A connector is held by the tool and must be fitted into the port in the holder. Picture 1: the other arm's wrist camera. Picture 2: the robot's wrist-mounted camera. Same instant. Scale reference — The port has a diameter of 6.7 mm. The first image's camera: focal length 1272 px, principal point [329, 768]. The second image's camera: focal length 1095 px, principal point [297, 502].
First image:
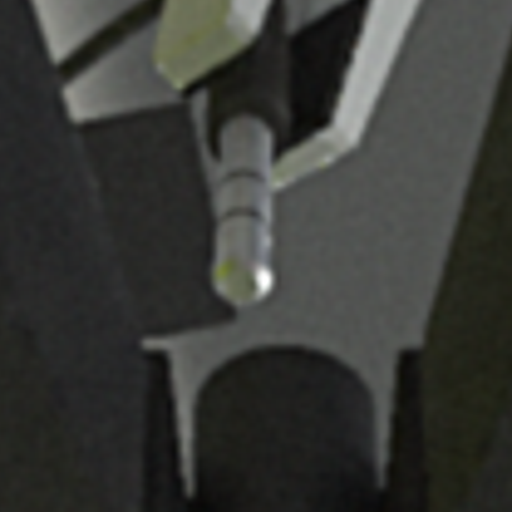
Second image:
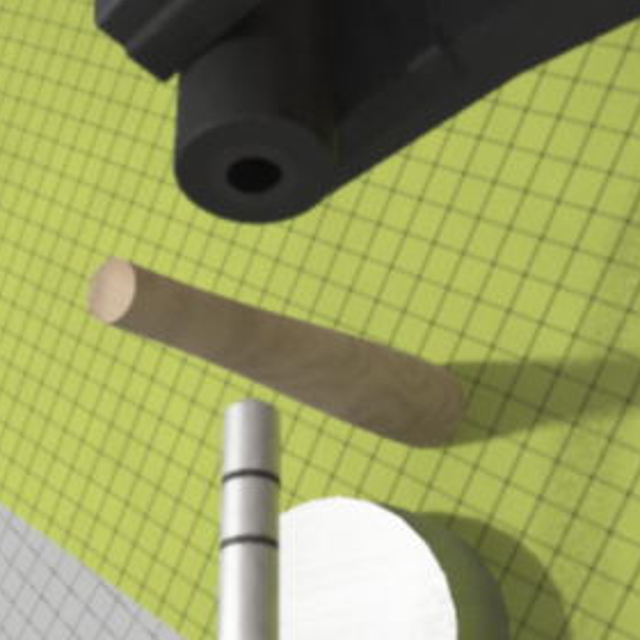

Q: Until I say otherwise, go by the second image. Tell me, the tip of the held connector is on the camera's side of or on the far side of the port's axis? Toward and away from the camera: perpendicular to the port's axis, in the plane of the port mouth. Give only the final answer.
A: far side
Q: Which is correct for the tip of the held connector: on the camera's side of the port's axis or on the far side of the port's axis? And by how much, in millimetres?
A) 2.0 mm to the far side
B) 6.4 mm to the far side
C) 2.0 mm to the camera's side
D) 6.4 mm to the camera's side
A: B
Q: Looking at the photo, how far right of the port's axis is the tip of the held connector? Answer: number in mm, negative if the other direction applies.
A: 0.2
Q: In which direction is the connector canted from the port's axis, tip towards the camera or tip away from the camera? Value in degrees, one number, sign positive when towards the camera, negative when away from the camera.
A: -1
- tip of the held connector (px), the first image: [241, 285]
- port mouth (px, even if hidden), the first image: [284, 417]
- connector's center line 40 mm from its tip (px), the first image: [247, 92]
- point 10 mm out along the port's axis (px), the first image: [283, 352]
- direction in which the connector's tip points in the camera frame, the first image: [0.02, 0.85, -0.53]
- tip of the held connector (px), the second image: [252, 408]
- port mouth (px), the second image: [254, 175]
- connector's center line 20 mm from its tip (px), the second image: [249, 577]
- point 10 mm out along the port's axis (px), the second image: [253, 247]
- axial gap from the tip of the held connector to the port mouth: 26.9 mm
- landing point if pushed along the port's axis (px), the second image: [255, 211]
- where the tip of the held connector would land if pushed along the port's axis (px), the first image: [239, 448]
